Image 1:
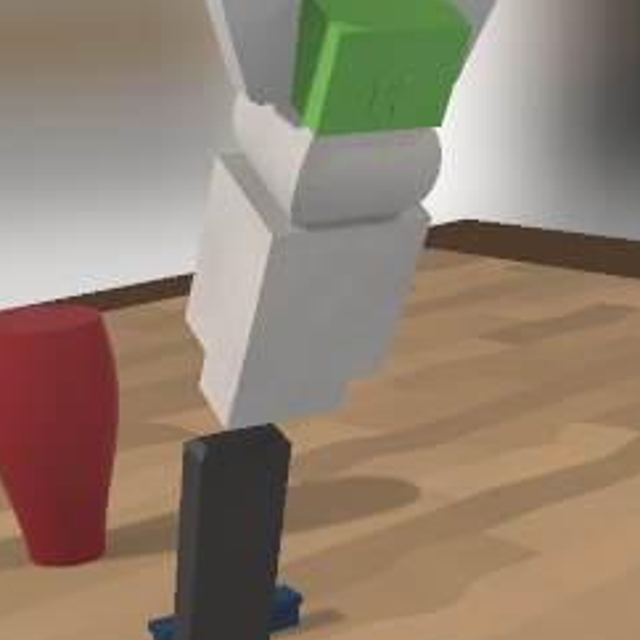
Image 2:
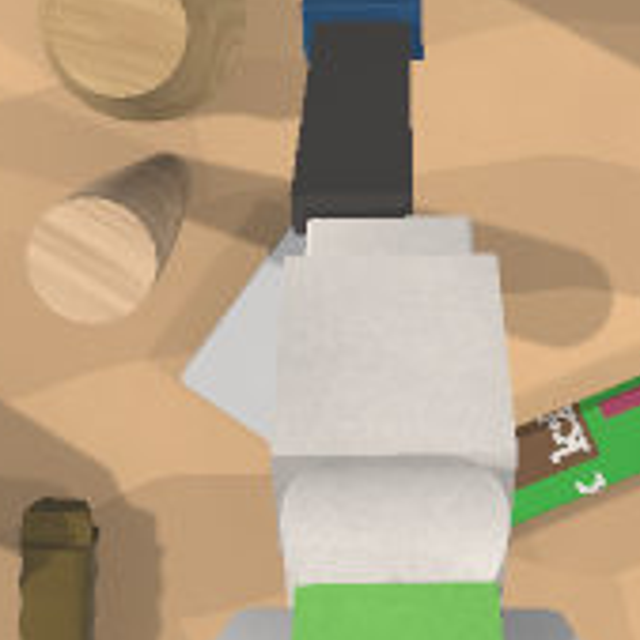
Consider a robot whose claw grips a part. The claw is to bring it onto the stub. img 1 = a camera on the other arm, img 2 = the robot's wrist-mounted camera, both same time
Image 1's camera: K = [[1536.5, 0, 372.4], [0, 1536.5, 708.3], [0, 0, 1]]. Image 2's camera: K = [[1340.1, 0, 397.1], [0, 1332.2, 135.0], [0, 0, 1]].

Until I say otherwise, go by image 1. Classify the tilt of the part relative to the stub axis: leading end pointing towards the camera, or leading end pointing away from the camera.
Away

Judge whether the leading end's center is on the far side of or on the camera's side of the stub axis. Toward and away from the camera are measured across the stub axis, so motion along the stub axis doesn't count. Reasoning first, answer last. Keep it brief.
Image 1: leading end at (270, 398), stub at (238, 434)
Image 2: leading end at (389, 246), stub at (352, 220)
Let g be the gap along the axis, d the offset away from image 1's camera, and s the offset to the right in image 1
s ≈ 4.4 mm
In image 1 it looks 5.9 mm out along the axis: 0.84 g + 0.54 d - 0.01 s = 5.9
In image 2 it looks 3.0 mm out along the axis: 0.53 g - 0.76 d + 0.37 s = 3.0
Solving: g = 5.7 mm, d = 2.2 mm
Answer: Far side

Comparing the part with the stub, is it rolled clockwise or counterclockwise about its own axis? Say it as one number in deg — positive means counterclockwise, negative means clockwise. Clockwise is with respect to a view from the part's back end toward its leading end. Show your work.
Across its leading end, its midline runs from (211, 408) to (327, 388)
Matched to the stub, that would run from (212, 409) to (326, 387)
So it's rolled about 1° clockwise
Answer: -1

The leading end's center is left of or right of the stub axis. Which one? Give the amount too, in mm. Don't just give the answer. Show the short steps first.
Leading end at (270, 398), stub at (238, 434)
Gap along the axis ≈ 5.7 mm
Pushed straight on, it lands at (267, 429)
Its miss has a component of 27.9 px right
Scale that way ≈ 6.4 px/mm
Offset = 27.9 / 6.4 = 4.4 mm
Answer: Right, 4.4 mm

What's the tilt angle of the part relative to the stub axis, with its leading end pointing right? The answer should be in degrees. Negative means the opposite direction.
-7

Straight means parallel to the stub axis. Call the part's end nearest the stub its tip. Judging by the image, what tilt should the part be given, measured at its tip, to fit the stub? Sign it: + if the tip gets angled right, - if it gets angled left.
7°
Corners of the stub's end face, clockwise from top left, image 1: (197, 437), (270, 421), (279, 431), (206, 447)
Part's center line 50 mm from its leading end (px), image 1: (344, 111)
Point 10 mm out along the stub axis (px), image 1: (243, 378)
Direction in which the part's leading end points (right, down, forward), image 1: [-0.24, 0.59, 0.77]
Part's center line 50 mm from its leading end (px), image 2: (395, 605)
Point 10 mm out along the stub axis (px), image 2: (349, 262)
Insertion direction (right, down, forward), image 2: [0.00, -0.47, 0.88]
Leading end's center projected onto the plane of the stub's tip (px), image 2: (389, 222)
